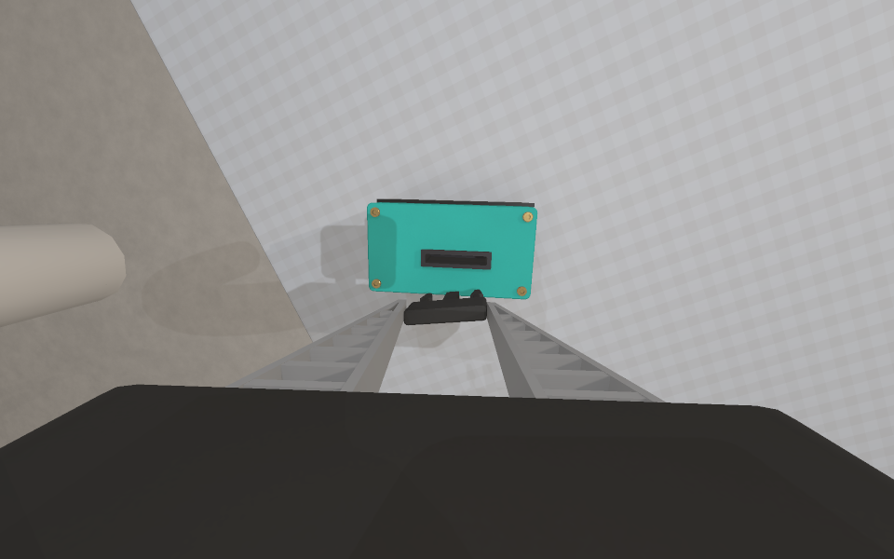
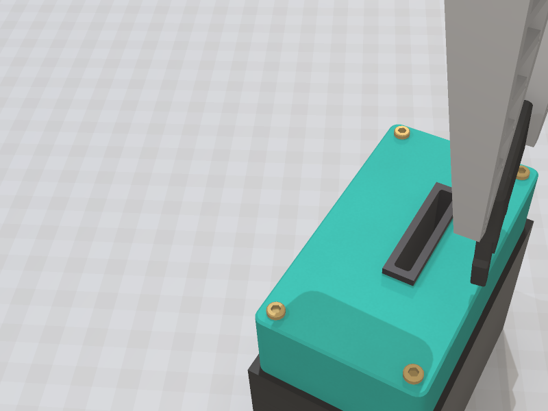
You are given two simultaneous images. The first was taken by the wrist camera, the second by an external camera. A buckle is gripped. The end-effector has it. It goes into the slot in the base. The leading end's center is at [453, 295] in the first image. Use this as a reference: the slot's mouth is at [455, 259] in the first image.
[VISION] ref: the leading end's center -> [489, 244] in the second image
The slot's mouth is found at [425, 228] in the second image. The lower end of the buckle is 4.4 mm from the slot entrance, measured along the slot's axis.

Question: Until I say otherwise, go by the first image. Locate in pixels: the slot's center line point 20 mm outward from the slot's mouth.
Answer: [453, 266]

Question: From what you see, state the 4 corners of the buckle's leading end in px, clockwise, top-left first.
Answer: [426, 293], [480, 289], [480, 296], [427, 300]

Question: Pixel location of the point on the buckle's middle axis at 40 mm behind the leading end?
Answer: [444, 315]

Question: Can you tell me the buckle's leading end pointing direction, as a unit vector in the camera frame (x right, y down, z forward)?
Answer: [0.14, -0.18, 0.97]

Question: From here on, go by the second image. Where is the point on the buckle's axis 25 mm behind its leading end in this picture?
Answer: [498, 187]

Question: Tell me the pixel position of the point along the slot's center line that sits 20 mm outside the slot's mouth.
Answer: [431, 184]

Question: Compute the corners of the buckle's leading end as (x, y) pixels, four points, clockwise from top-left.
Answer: [493, 204], [507, 208], [485, 287], [469, 283]

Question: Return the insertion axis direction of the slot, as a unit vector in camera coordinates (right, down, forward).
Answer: [0.05, 0.68, 0.73]

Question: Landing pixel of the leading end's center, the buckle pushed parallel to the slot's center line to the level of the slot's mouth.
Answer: [487, 253]

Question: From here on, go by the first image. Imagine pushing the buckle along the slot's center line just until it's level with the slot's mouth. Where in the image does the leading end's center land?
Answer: [453, 292]

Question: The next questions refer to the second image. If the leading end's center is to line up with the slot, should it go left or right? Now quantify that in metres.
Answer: left, 0.020 m

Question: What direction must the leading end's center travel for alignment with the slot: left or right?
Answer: left

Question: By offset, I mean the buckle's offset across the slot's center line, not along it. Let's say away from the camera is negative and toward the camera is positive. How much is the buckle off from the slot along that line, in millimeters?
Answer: +5 mm

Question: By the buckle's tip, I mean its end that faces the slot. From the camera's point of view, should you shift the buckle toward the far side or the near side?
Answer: The far side

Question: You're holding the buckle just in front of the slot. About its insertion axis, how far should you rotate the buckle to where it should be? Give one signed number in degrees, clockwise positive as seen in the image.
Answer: +8°

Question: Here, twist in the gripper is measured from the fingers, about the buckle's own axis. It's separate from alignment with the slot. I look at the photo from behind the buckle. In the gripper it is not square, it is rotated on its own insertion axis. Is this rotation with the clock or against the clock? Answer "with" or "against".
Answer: against

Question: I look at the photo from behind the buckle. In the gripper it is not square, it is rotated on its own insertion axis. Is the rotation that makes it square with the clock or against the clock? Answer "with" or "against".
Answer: with

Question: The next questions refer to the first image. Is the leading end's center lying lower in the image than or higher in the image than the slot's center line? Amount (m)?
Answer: lower, 0.020 m
